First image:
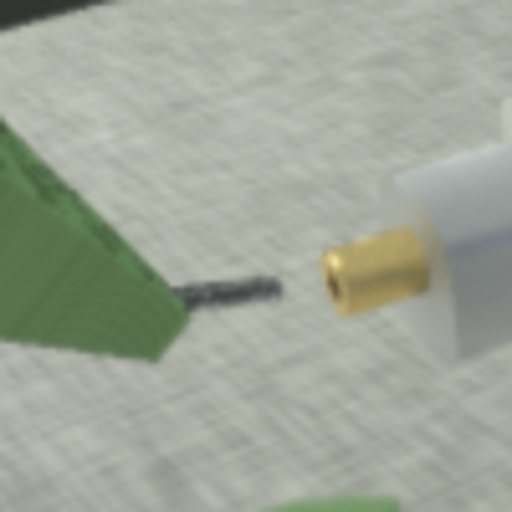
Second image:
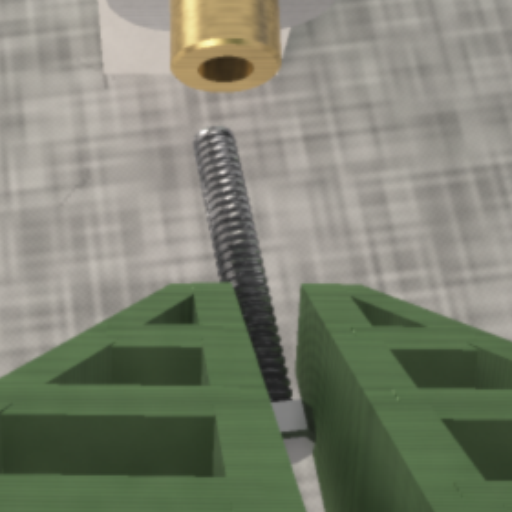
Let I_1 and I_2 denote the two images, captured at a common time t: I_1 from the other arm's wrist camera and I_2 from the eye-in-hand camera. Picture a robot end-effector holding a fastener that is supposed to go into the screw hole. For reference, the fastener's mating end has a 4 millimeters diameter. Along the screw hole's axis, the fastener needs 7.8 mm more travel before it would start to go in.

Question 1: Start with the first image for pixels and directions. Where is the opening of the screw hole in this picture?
(333, 285)
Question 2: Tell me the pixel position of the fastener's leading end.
(278, 287)
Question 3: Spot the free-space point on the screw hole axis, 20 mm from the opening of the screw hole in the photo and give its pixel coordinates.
(202, 326)
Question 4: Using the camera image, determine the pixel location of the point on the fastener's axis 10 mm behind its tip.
(214, 295)
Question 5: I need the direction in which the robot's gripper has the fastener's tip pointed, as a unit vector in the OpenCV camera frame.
[0.76, -0.14, 0.63]
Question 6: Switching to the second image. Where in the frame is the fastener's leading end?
(213, 138)
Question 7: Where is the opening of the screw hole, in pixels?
(225, 69)
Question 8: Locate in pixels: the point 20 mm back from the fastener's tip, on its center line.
(254, 333)
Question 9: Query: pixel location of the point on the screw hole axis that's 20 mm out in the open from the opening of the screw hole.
(231, 271)
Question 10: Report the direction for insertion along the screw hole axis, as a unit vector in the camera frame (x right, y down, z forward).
[0.02, -0.94, 0.35]
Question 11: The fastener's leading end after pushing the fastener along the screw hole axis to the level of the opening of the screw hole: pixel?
(211, 62)
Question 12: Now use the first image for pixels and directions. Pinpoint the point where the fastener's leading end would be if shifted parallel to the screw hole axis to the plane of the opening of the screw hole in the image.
(328, 272)
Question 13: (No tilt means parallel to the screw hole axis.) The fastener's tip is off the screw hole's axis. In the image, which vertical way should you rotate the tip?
Up
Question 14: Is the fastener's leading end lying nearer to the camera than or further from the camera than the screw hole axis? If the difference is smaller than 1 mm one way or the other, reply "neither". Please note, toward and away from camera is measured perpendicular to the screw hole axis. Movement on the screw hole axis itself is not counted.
neither
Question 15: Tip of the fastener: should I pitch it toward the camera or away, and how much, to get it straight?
Toward, 14°
